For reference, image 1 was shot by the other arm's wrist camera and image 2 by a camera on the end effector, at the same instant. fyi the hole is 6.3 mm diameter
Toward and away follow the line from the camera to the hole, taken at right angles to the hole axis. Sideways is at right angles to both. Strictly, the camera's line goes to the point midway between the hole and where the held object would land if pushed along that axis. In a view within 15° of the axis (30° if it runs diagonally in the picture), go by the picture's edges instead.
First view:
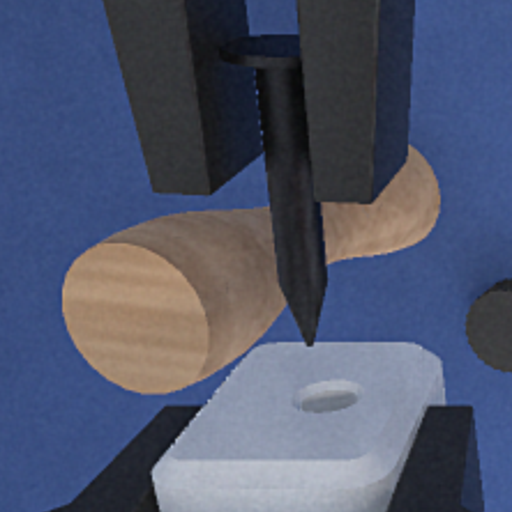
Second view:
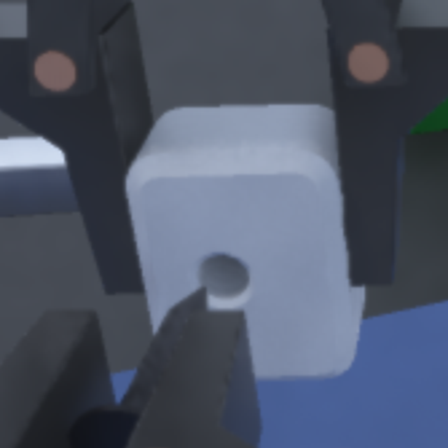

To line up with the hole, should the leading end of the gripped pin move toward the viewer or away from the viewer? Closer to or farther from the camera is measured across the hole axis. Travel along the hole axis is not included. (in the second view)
away
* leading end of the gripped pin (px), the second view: (203, 288)
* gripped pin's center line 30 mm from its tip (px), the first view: (280, 62)
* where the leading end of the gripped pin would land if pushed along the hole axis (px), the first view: (320, 411)
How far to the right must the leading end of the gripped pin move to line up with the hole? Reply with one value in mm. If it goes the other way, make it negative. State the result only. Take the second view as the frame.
+1.7
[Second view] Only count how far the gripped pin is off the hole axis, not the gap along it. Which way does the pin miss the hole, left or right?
left
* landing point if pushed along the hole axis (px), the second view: (216, 255)
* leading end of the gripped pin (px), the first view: (310, 345)
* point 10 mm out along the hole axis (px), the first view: (315, 314)
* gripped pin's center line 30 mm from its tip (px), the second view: (127, 446)
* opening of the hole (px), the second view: (222, 280)
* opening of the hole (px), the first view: (328, 396)
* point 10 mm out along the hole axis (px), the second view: (206, 323)
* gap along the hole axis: 8.0 mm
